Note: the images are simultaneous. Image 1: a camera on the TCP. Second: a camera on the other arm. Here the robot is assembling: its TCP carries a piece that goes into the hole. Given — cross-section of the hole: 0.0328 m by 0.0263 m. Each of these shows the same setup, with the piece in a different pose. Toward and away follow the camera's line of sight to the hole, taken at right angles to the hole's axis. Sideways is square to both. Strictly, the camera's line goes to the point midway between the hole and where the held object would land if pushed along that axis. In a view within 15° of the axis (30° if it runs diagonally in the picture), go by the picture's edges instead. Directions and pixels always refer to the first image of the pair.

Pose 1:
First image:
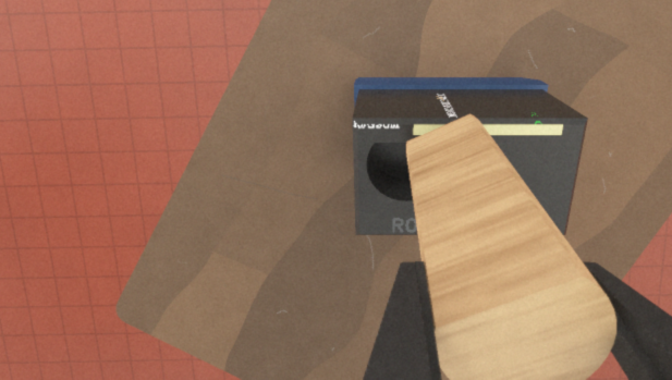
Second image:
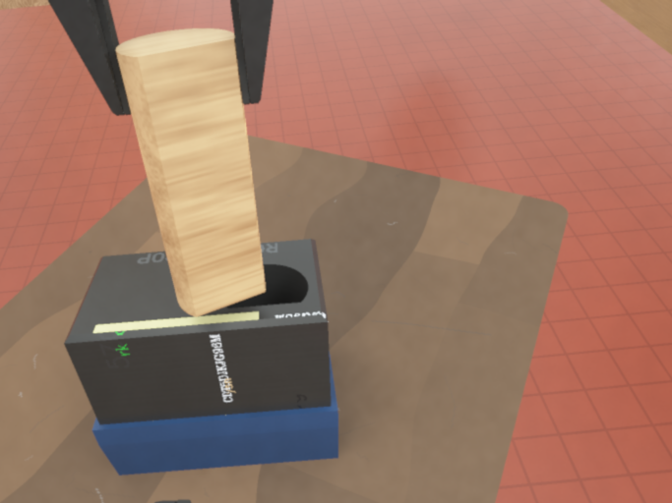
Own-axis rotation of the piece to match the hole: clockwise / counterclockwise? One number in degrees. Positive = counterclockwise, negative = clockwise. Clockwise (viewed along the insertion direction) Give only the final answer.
-26
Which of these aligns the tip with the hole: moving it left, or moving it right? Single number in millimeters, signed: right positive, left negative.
-16.5
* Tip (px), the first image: (447,147)
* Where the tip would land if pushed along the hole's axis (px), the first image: (443,138)
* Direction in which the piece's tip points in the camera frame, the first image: [0.00, -0.33, 0.94]

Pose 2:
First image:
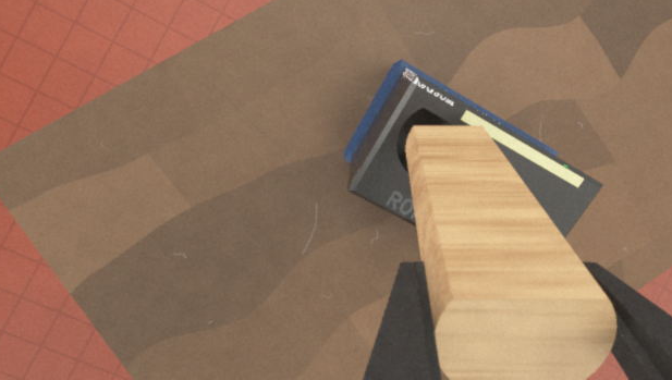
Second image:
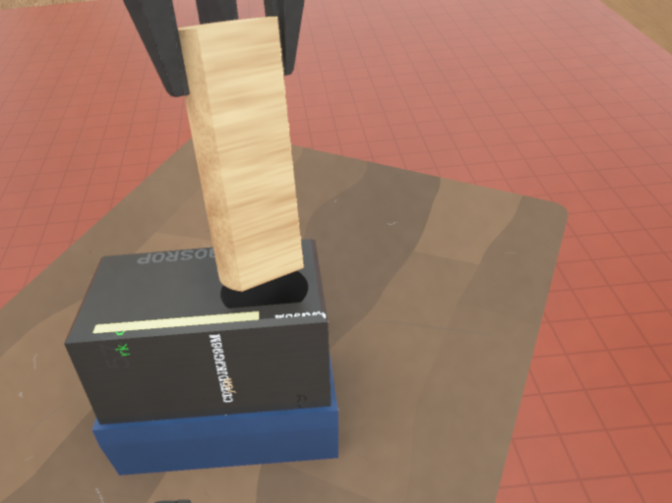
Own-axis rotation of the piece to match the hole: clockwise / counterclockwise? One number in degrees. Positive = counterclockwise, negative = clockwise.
-30
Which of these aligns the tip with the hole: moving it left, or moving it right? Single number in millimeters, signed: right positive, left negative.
-1.1
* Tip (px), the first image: (446,147)
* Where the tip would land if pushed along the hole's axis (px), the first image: (441,140)
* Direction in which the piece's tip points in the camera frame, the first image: [0.00, -0.33, 0.94]

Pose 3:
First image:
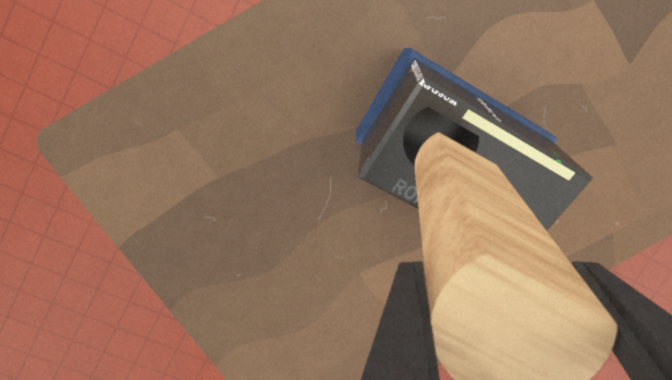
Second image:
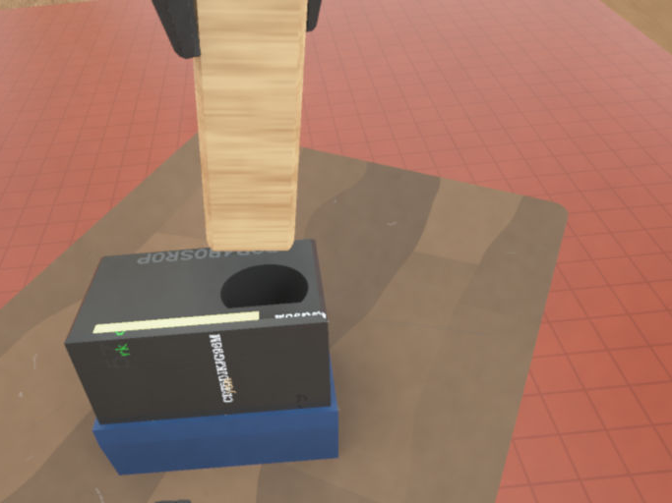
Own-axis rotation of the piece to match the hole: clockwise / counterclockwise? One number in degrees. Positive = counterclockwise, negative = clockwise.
-2
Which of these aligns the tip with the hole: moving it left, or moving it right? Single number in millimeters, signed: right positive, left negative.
-1.2
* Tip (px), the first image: (455,167)
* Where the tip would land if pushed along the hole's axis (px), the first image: (445,143)
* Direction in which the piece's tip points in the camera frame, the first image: [0.05, -0.21, 0.98]
